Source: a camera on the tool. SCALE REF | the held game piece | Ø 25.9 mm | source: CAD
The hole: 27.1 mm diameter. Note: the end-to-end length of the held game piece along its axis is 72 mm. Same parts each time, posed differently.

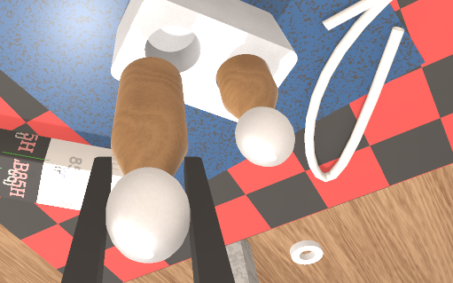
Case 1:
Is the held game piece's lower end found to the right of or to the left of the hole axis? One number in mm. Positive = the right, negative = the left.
-10.5

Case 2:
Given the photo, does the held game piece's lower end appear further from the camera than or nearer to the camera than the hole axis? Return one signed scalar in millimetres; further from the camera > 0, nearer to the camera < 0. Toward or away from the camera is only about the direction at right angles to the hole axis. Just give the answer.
-2.1

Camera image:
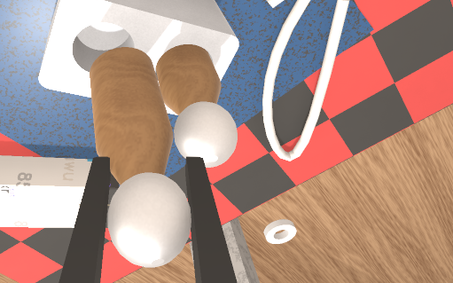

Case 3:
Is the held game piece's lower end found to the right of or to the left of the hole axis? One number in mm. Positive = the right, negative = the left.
7.1

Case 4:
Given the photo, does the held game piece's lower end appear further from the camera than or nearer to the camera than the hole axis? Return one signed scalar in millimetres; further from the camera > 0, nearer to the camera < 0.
1.2
